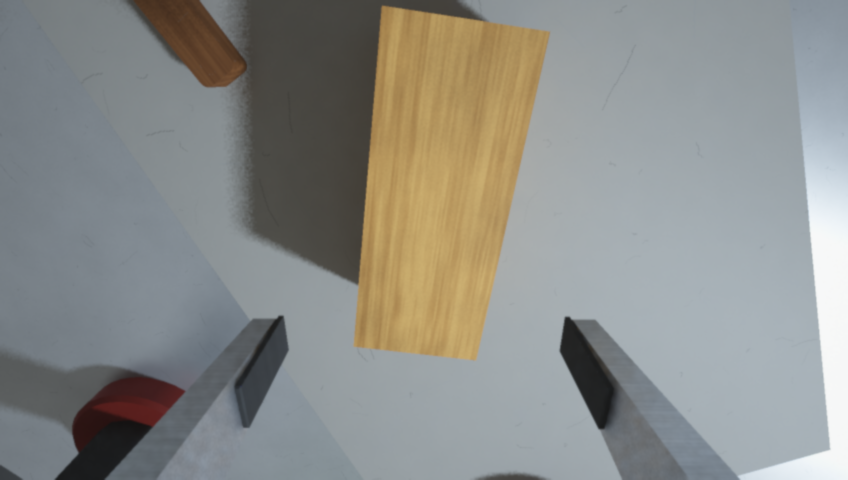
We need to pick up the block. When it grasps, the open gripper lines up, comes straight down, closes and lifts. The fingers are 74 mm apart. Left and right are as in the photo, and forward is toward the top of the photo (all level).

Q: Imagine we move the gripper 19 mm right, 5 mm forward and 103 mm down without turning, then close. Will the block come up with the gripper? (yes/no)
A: no
